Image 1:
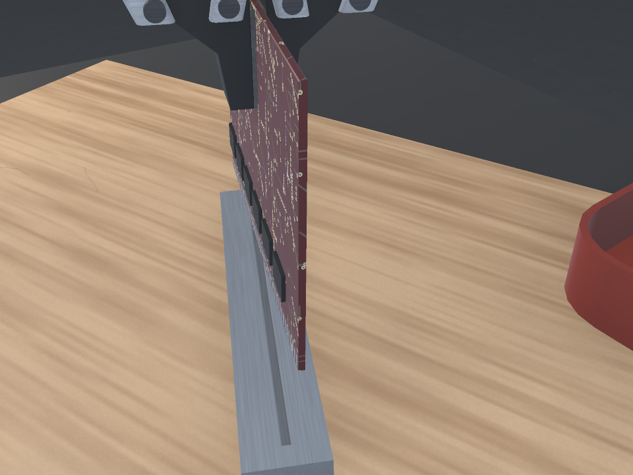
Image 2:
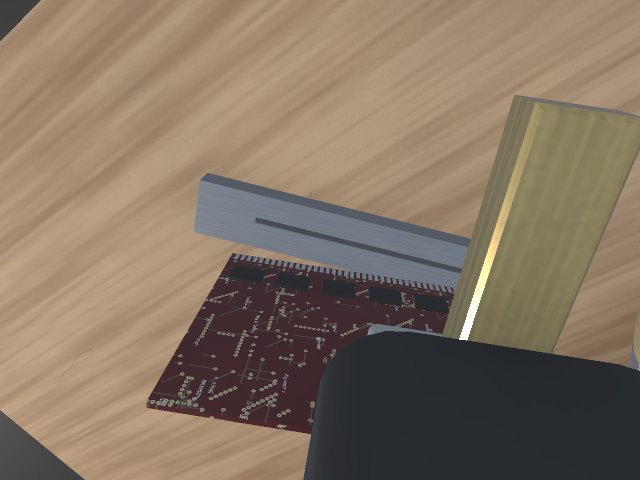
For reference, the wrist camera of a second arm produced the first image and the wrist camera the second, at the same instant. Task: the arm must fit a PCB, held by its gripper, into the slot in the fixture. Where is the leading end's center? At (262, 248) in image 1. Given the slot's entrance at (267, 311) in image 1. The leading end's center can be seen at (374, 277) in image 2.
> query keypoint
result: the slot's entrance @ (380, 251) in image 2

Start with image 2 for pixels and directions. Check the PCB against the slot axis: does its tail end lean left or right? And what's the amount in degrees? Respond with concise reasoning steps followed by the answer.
Leading end at (374, 277)
20 mm back along its center line: (377, 309)
If it were straight, that would be at (376, 311)
The difference has a component of 1.2 px right
At about 3.46 px/mm, that's 1.2 / 3.46 = 0.3 mm
Its tail end leans asin(0.3 / 20) = 1° that way, so its leading end points left
Answer: right, 1°

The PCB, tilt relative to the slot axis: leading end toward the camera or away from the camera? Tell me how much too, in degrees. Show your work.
Leading end at (374, 277)
20 mm back along its center line: (377, 309)
If it were straight, that would be at (376, 311)
The difference has a component of 1.9 px toward the camera
At about 2.87 px/mm, that's 1.9 / 2.87 = 0.7 mm
Its tail end leans asin(0.7 / 20) = 2° that way, so its leading end points away from the camera
Answer: away, 2°

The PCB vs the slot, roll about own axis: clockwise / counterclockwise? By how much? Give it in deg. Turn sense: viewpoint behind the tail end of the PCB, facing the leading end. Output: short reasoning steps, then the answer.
Across its leading end, its midline runs from (239, 256) to (510, 298)
Matched to the slot, that would run from (241, 244) to (506, 309)
So it's rolled about 6° counterclockwise
Answer: counterclockwise, 6°

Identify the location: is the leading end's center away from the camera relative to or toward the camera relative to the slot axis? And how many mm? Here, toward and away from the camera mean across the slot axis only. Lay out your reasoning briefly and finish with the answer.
Image 2: leading end at (374, 277), slot at (380, 251)
Image 1: leading end at (262, 248), slot at (267, 311)
Let g be the gap along the axis, d the offset away from image 2's camera, and s the offset to the right in image 2
s ≈ -2.7 mm
In image 2 it looks 8.3 mm out along the axis: 0.46 g + 0.89 d + 0.02 s = 8.3
In image 1 it looks 17.4 mm out along the axis: 0.75 g - 0.24 d - 0.61 s = 17.4
Solving: g = 20.6 mm, d = -1.3 mm
Answer: toward, 1.3 mm
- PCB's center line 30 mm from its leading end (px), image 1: (258, 152)
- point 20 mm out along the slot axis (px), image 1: (262, 256)
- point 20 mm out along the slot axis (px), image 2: (383, 278)
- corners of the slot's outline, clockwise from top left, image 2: (261, 219), (500, 278), (498, 283), (260, 223)
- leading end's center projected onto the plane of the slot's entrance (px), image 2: (373, 249)
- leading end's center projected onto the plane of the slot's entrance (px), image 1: (266, 304)
